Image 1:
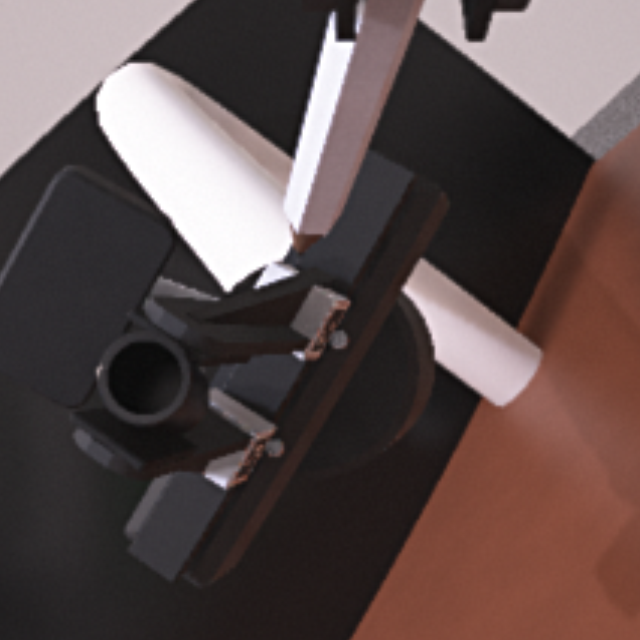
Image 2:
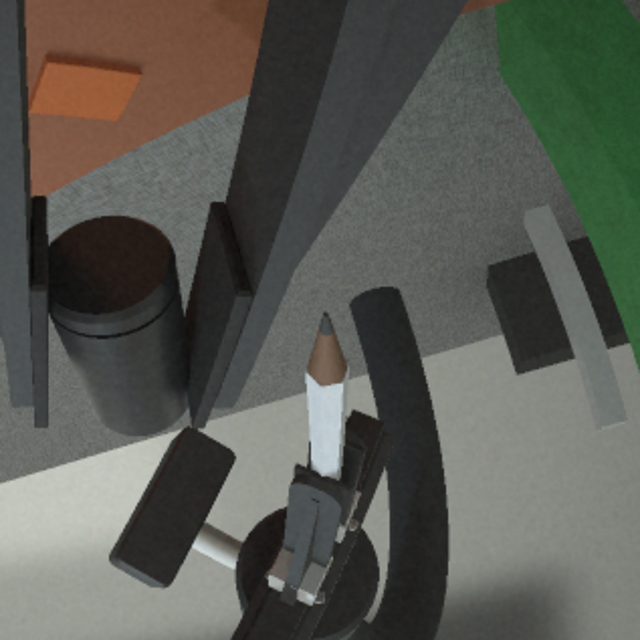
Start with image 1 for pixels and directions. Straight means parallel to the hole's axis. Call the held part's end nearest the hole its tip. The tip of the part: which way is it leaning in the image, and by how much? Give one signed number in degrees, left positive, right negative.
7.1°

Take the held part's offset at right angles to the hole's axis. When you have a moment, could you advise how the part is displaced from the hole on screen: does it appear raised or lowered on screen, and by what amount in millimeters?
Raised, 22 mm

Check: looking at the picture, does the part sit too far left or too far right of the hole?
Too far right

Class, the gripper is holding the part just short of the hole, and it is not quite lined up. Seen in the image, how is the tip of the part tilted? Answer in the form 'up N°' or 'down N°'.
down 5.9°
